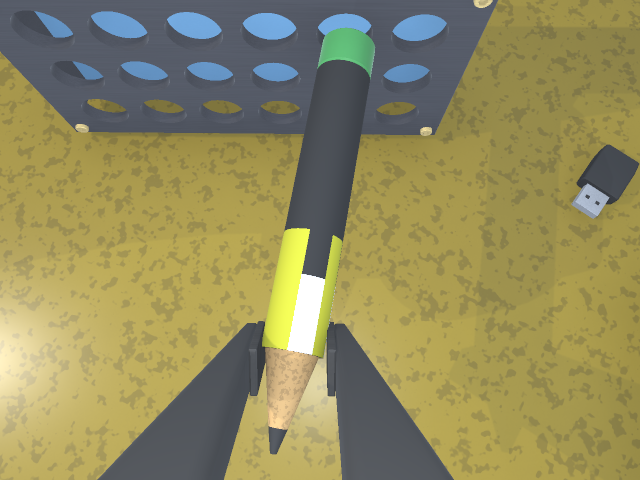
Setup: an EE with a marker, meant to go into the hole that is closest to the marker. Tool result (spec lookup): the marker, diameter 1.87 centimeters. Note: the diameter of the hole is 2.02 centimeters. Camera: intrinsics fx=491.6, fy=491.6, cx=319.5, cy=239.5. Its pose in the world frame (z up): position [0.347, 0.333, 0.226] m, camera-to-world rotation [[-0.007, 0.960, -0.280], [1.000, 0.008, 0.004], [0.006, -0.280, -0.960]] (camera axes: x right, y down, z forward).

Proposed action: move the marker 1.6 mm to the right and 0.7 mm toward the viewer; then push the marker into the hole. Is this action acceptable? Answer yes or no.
No. That move goes the wrong way. Swing the marker's back end 9.5° to the right, pivoting on its leading end. Move the marker 1.6 mm to the left and 0.7 mm toward the viewer. Then guide it straight in.

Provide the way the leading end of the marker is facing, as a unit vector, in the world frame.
[-0.99, 0.17, 0.00]

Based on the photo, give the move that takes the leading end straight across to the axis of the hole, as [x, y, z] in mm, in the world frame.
[0.0, -1.7, 0.6]

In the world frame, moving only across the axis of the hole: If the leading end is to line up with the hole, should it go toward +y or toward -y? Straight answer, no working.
-y

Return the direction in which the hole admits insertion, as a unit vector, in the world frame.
[-1.00, 0.00, 0.00]

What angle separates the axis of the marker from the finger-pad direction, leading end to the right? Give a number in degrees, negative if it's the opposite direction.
+9.5
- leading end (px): (349, 44)
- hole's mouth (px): (344, 34)
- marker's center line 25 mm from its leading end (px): (337, 105)
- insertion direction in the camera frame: [0.01, -0.96, 0.28]
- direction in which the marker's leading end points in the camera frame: [0.17, -0.95, 0.28]
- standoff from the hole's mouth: 3.8 mm
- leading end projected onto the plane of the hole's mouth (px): (349, 35)
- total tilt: 9.5°
